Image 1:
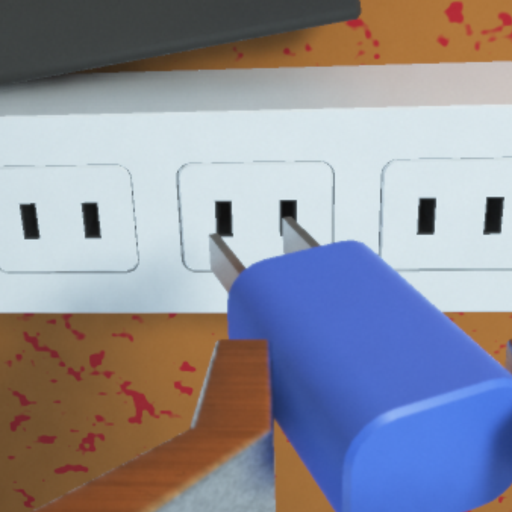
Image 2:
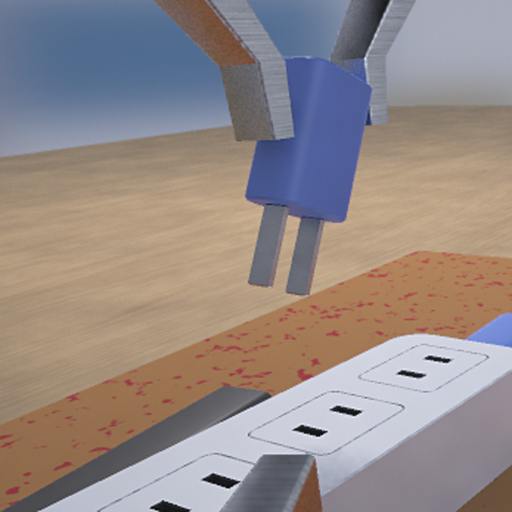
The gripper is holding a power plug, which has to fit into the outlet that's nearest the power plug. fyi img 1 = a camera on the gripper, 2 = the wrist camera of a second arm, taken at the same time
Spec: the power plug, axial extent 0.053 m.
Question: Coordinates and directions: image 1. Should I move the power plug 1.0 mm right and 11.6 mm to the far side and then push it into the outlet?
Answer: No. Tilt the power plug's rear end 23.6° left, pivoting on its tip. Then make that move, and slide it straight in.
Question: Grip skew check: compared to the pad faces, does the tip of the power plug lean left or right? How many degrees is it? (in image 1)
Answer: left, 23.6°
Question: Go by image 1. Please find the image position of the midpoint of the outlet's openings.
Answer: (255, 218)
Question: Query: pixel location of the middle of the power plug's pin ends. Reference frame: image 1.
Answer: (250, 241)
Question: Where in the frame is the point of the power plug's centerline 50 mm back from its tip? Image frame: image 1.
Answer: (427, 447)
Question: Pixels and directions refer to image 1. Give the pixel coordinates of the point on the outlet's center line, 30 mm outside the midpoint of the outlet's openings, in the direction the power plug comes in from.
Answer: (254, 302)
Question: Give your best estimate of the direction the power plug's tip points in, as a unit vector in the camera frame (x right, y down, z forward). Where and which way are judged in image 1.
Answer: [-0.33, -0.35, 0.88]
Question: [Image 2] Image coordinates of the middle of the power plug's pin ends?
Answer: (278, 290)
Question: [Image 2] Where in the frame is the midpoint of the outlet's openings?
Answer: (328, 420)
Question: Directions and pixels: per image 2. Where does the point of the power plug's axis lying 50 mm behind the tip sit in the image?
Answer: (322, 84)
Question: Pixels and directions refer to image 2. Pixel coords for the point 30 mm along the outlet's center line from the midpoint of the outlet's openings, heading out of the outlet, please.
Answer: (318, 296)
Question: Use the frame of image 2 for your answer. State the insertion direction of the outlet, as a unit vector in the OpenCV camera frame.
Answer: [0.04, 0.97, 0.22]
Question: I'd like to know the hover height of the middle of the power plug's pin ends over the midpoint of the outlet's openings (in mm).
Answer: 30.1 mm
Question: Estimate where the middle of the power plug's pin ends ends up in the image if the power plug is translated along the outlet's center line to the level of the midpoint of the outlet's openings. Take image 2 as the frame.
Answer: (290, 412)
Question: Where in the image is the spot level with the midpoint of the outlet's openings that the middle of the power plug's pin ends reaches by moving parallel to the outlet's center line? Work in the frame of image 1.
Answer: (252, 165)
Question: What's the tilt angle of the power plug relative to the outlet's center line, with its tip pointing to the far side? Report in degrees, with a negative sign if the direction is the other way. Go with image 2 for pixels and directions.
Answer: -17.2
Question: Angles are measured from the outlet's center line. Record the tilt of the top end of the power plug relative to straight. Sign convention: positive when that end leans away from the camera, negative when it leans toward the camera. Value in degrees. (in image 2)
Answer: 17.2°
